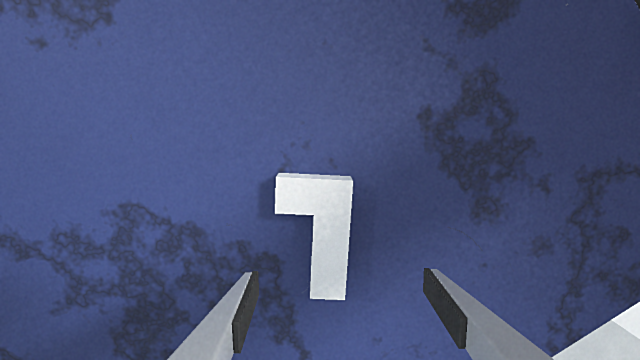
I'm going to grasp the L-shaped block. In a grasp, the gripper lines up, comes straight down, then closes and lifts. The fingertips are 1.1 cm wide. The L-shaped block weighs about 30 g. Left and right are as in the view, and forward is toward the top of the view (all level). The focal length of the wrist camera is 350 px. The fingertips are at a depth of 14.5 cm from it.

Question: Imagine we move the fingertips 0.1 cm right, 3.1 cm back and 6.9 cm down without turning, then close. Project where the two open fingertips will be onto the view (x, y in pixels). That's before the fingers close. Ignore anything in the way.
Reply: (280, 278) and (389, 276)

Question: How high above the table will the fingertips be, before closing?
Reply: 1.0 cm

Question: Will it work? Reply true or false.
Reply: true

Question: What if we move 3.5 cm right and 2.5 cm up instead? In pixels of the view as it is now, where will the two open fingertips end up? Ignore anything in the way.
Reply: (348, 314) and (543, 311)

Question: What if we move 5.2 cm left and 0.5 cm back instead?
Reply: (133, 295) and (298, 292)

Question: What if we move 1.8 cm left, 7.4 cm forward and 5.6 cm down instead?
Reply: (237, 104) and (365, 103)

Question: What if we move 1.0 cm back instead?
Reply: (259, 304) and (421, 301)

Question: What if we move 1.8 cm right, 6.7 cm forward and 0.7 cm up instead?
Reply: (299, 117) and (486, 114)

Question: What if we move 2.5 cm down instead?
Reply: (267, 258) and (407, 256)

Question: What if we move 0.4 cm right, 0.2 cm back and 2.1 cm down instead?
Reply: (275, 265) and (418, 263)

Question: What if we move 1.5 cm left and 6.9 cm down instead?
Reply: (251, 230) and (363, 228)
